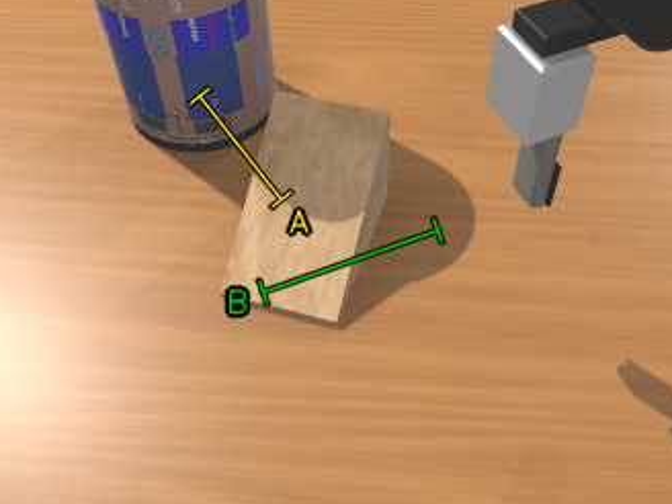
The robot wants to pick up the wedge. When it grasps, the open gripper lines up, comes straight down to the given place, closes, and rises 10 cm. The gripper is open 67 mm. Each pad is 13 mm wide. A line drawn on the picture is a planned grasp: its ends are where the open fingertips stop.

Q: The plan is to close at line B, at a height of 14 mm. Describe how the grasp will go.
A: It slips out of the fingers as they lift.
